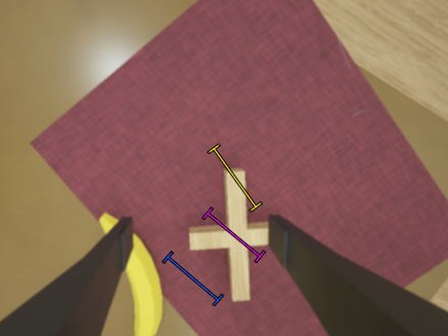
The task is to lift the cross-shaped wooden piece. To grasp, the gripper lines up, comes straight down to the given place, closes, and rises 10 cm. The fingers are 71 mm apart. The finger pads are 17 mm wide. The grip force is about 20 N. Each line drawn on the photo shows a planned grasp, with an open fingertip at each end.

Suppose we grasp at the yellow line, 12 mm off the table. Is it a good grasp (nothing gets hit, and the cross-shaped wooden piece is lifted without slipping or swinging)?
No.
